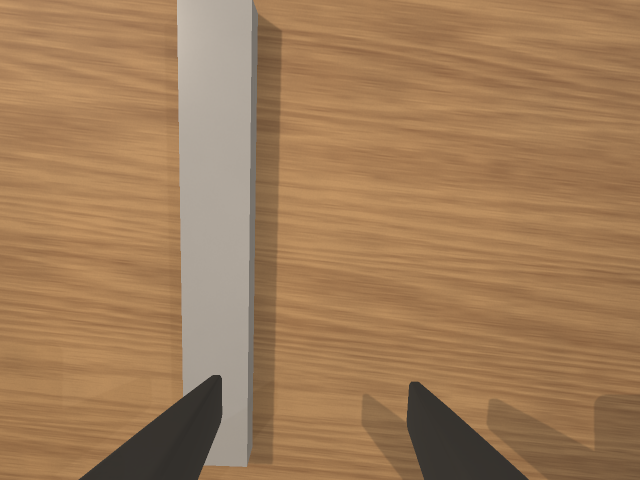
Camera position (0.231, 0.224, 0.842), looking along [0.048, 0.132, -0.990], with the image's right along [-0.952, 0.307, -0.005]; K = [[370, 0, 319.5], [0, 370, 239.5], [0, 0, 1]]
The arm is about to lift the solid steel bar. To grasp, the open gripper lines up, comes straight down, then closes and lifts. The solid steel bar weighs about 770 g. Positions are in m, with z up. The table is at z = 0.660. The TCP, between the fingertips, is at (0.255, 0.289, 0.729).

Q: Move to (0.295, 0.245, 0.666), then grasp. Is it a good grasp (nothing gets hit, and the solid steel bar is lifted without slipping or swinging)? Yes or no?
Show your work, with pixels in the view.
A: Open fingertips: (147, 267) and (272, 271)
Their height above the table: 0.006 m
Way in: clear.
The fingers overlap it by 0.008 m from their tips.
Width at the pads: 0.031 m
Once gripped, the pads press on it head-on.
Weight: about 770 g
Center of mass: (219, 249), 0.010 m horizontally from the middle of where it's gripped
The pads can hold that.
Answer: Yes

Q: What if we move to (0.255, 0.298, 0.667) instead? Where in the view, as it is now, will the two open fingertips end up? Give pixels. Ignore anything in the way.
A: (261, 343) and (384, 347)
